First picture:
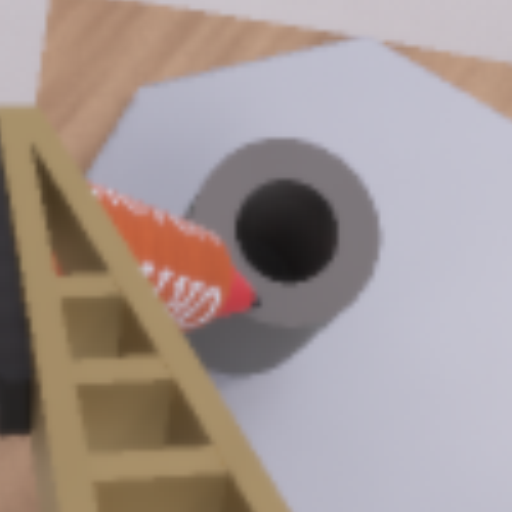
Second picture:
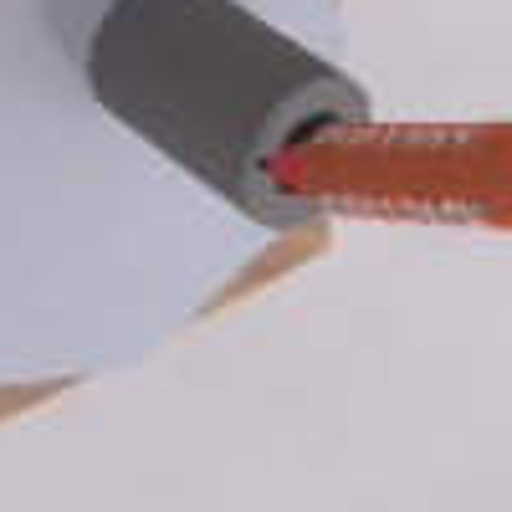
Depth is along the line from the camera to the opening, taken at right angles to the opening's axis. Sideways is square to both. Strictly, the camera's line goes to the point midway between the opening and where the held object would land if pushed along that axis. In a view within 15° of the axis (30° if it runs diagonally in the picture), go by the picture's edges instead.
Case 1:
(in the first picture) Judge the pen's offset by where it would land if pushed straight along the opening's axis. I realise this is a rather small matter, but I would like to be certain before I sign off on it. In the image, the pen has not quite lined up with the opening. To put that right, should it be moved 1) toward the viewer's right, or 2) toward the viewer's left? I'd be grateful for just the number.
1

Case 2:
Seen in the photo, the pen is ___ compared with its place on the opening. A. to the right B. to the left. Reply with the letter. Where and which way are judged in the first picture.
B

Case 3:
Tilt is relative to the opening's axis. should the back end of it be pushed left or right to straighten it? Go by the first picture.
right

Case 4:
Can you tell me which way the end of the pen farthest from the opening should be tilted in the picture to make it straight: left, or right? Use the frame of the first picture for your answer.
Right

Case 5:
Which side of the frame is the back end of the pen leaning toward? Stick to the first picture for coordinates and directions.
Left

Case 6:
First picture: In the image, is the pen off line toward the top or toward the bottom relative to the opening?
Toward the bottom

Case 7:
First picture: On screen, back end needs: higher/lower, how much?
Higher, 3°

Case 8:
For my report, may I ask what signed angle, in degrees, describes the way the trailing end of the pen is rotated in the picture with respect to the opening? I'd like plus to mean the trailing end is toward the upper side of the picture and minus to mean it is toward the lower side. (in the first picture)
-3°

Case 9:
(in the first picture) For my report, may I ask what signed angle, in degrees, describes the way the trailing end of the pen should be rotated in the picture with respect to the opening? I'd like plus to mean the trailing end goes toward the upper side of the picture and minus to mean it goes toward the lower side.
+3°
